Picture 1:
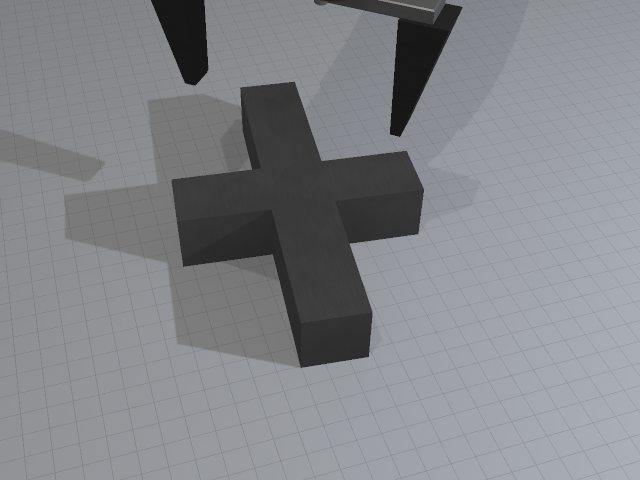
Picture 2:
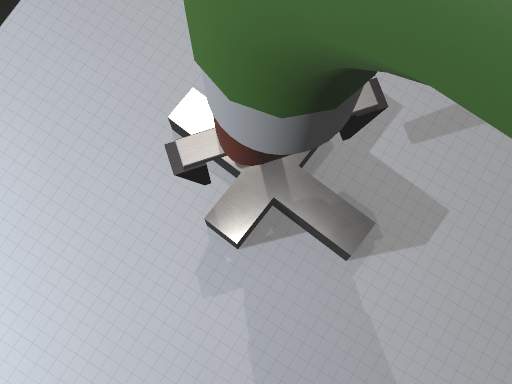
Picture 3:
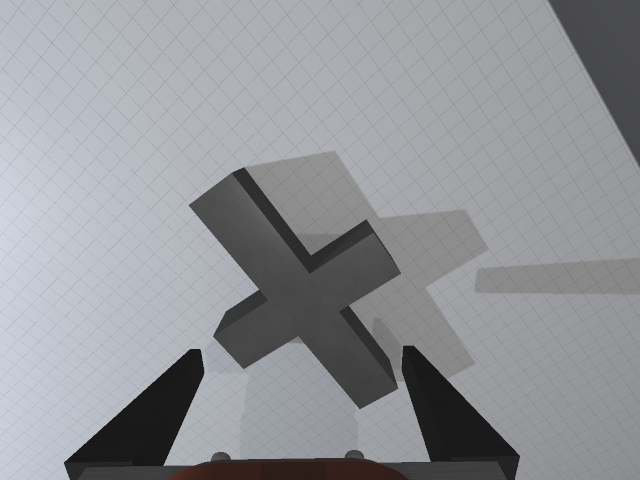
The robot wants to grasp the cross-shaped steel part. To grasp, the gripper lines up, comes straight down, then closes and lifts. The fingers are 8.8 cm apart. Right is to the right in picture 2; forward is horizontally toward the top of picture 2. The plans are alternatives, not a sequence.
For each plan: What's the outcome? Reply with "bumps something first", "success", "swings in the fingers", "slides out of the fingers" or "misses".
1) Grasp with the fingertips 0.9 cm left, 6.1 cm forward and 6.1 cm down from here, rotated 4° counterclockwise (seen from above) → bumps something first
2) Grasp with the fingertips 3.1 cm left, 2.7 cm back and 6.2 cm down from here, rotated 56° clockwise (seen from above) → swings in the fingers
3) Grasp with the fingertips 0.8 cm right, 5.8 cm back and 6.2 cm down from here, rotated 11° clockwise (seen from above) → bumps something first
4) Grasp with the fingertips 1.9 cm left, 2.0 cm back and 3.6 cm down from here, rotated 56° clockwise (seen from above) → misses
